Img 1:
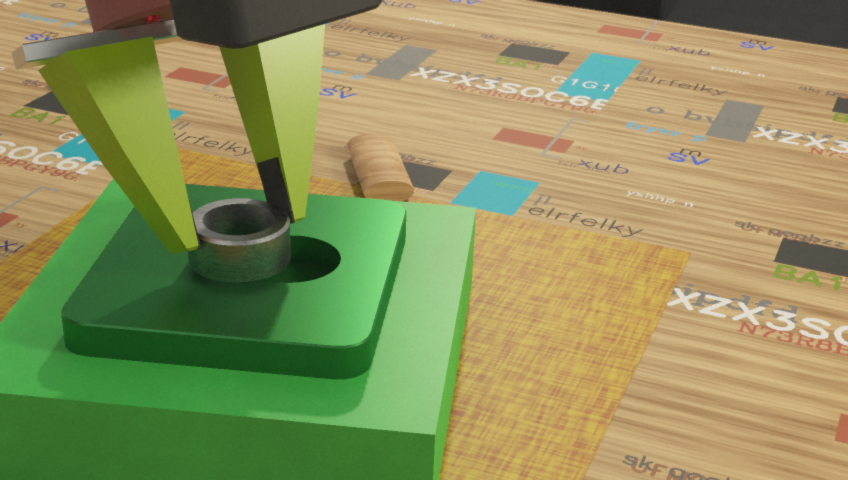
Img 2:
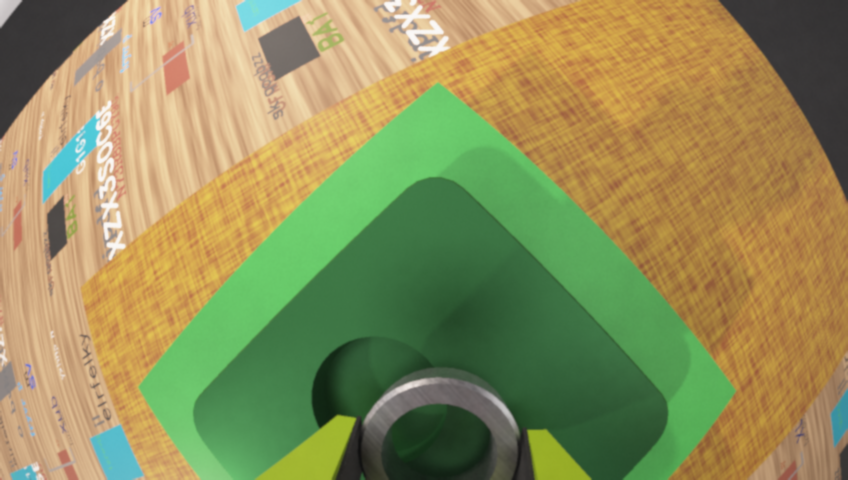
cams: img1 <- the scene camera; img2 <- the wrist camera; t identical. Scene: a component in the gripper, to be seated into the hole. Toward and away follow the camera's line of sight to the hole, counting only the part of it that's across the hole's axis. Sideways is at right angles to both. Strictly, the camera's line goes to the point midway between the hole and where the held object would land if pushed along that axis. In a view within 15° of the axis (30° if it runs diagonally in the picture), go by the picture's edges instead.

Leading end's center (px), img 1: (239,257)
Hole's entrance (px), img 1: (290,258)
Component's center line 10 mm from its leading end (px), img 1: (238,231)
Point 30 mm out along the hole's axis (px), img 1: (289,179)
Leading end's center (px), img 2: (440,434)
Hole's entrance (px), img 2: (376,404)
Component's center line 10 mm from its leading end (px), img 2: (439,449)
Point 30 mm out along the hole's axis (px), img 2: (343,444)
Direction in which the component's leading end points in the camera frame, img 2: [0.07, 0.19, 0.98]
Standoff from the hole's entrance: 2 mm
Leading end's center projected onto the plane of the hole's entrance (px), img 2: (441,432)
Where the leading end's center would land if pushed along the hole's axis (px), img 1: (239,263)
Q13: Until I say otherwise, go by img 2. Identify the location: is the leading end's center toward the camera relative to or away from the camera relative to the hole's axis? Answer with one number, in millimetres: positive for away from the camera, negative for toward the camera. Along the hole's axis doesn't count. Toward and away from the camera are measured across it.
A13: 1
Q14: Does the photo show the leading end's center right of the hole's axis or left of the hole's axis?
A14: Right
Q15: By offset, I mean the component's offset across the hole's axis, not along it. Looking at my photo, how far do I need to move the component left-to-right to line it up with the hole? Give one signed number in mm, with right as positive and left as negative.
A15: -18 mm
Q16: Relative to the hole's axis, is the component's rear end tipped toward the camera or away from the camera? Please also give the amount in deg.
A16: 0.0 degrees
